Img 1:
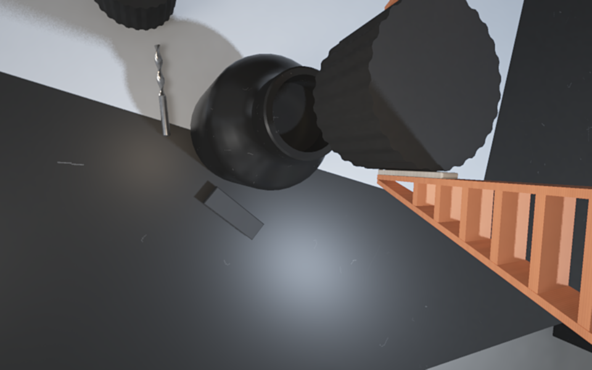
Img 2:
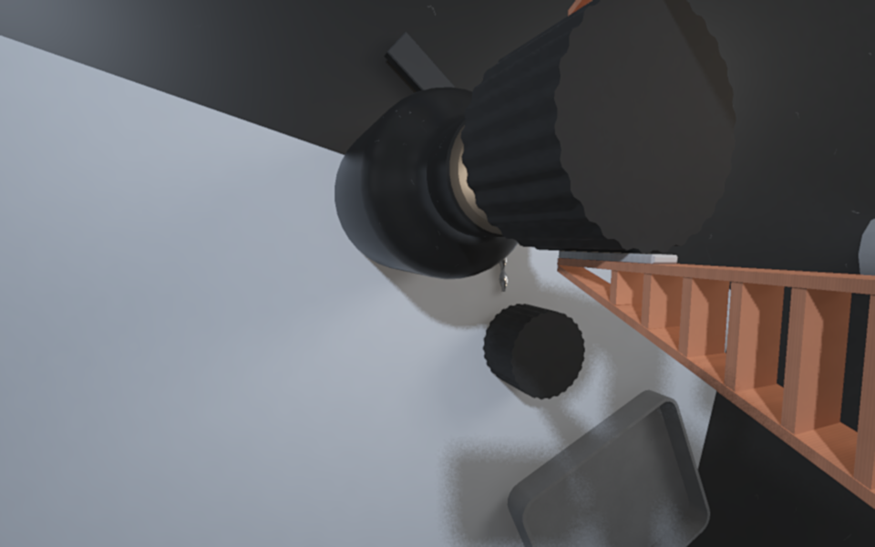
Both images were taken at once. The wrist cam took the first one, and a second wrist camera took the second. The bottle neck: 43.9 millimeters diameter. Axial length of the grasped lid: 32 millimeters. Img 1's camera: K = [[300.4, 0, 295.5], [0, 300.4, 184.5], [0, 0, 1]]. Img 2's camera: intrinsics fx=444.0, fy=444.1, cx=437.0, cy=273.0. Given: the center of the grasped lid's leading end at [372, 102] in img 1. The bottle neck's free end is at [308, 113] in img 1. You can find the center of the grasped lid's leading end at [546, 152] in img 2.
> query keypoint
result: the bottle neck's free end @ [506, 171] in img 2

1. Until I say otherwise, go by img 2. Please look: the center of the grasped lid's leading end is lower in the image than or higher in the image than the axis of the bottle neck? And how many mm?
higher, 2.4 mm
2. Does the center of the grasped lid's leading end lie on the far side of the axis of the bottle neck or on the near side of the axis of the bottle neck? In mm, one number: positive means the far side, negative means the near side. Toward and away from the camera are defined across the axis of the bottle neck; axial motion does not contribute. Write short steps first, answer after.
Img 2: leading end at [546, 152], bottle neck at [506, 171]
Img 1: leading end at [372, 102], bottle neck at [308, 113]
Let g be the gap along the axis, d the offset away from img 2's camera, and s the offset downward in img 2
s ≈ -2.4 mm
In img 2 it looks 10.7 mm out along the axis: 0.53 g + 0.85 d + 0.01 s = 10.7
In img 1 it looks 24.5 mm out along the axis: 0.49 g - 0.87 d + 0.02 s = 24.5
Solving: g = 34.4 mm, d = -8.8 mm
Answer: -8.8
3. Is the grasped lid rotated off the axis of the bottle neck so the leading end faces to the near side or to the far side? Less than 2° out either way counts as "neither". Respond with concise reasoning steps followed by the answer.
If it were straight, the grasped lid would be seen about 37° from end-on
It's seen about 41° from end-on
Its tail end leans 41 - 37 = 4° to the far side, so its leading end points to the near side
Answer: near side
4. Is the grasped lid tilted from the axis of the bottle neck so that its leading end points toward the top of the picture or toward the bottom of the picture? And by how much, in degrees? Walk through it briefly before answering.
Leading end at [546, 152]
30 mm back along its center line: [647, 125]
If it were straight, that would be at [640, 124]
The difference has a component of 2.6 px toward the bottom of the picture
At about 5.26 px/mm, that's 2.6 / 5.26 = 0.5 mm
Its tail end leans asin(0.5 / 30) = 1° that way, so its leading end points toward the top of the picture
Answer: up, 1°
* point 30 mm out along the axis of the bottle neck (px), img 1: [346, 103]
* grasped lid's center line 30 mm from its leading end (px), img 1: [436, 84]
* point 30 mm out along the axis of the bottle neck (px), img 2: [564, 156]
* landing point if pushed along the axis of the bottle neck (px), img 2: [482, 170]
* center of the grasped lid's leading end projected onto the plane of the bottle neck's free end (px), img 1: [324, 114]
